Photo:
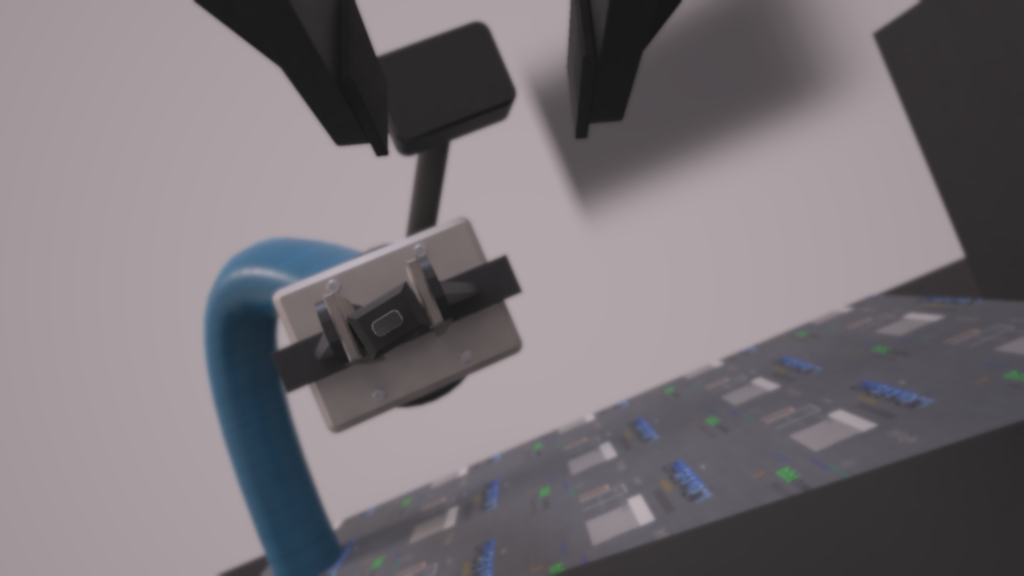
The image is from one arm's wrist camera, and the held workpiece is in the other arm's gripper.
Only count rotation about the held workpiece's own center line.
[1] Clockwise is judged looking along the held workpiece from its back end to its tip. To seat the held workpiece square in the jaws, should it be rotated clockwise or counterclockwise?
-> Counterclockwise

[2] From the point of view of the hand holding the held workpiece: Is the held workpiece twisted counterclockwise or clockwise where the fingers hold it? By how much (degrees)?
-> 8.7° clockwise
